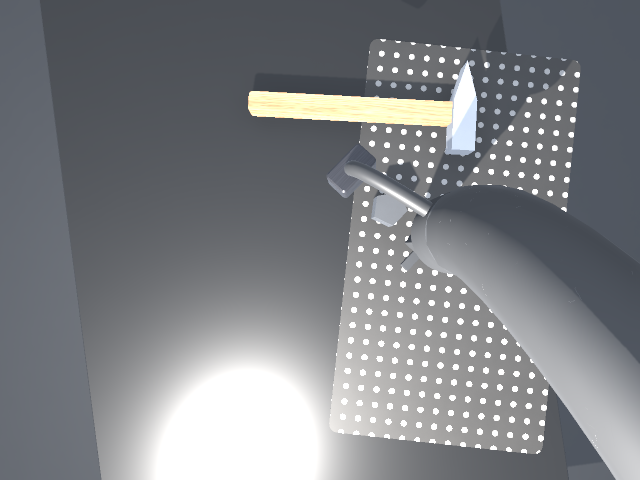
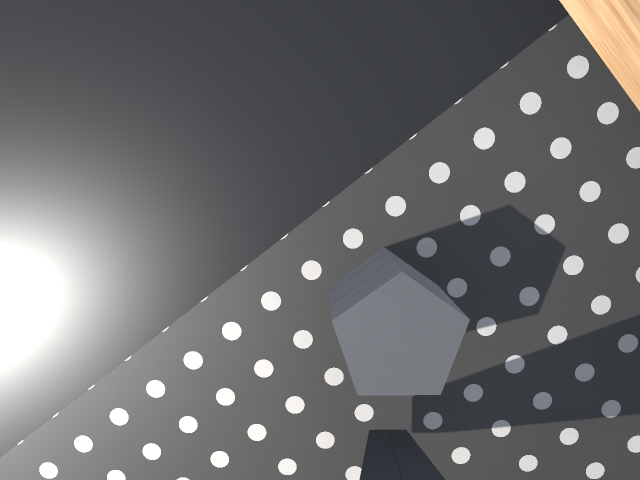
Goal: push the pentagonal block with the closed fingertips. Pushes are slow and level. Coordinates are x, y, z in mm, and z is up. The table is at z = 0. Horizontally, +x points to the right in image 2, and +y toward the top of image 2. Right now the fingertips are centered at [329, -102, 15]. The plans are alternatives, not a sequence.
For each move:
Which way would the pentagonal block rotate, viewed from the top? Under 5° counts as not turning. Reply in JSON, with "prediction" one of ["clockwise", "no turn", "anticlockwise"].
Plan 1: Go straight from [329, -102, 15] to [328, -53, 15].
{"prediction": "no turn"}
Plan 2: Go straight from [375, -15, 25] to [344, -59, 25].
{"prediction": "clockwise"}
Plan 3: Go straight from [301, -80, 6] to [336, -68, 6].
{"prediction": "anticlockwise"}
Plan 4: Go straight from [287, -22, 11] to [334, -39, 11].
{"prediction": "clockwise"}
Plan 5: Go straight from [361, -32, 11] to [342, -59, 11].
{"prediction": "clockwise"}
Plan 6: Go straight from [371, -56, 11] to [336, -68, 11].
{"prediction": "clockwise"}
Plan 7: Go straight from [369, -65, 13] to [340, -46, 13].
{"prediction": "anticlockwise"}
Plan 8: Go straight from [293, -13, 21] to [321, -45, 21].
{"prediction": "no turn"}
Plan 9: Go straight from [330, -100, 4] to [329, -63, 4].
{"prediction": "no turn"}
